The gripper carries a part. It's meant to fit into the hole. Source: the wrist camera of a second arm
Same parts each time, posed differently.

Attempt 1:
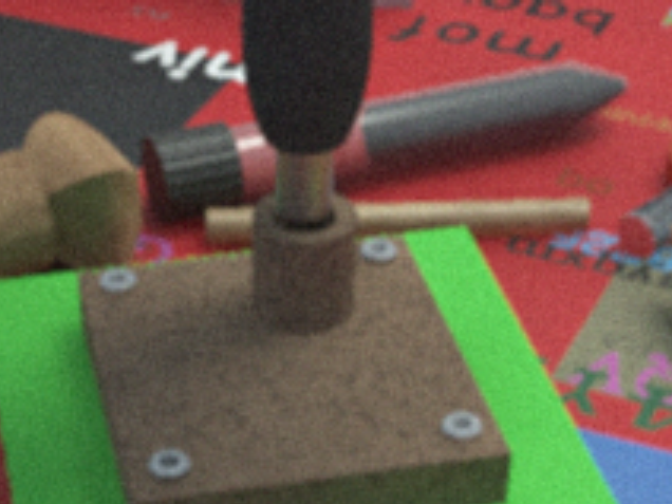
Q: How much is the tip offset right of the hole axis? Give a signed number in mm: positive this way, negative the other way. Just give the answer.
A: -0.1
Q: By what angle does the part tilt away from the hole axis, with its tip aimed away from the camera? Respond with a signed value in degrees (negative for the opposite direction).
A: 0
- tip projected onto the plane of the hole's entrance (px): [303, 217]

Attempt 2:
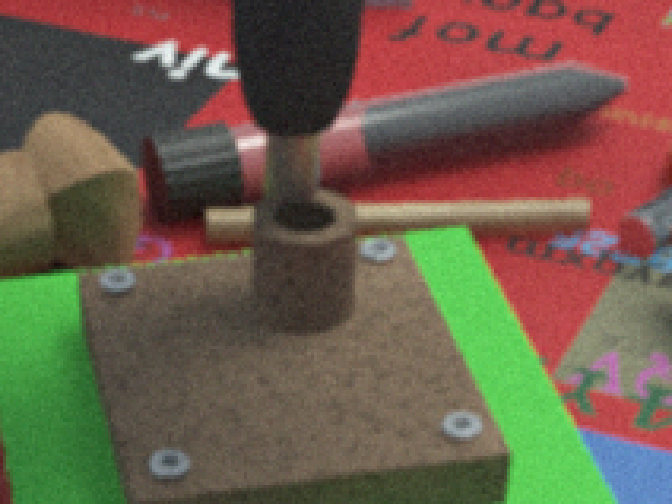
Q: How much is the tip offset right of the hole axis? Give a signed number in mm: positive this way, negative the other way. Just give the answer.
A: -1.9
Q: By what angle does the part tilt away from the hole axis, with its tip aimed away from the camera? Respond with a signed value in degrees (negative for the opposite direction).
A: -1
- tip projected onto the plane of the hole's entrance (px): [291, 201]

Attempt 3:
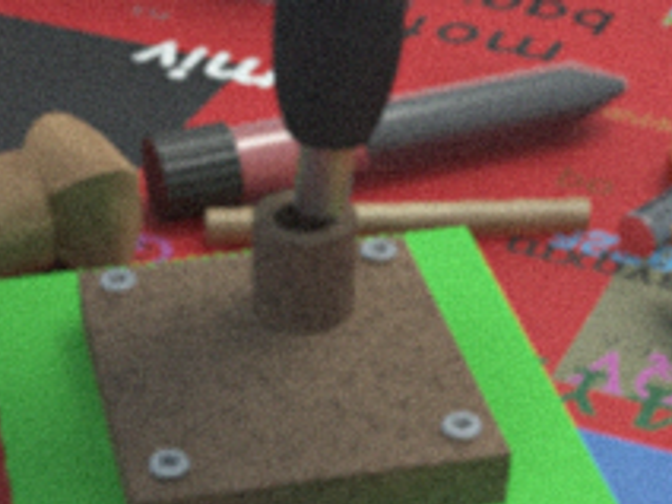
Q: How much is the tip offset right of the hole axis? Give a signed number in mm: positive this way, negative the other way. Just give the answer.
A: 2.2
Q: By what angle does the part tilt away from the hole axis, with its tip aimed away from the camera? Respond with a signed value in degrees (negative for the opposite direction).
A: -2
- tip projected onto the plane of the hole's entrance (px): [320, 215]
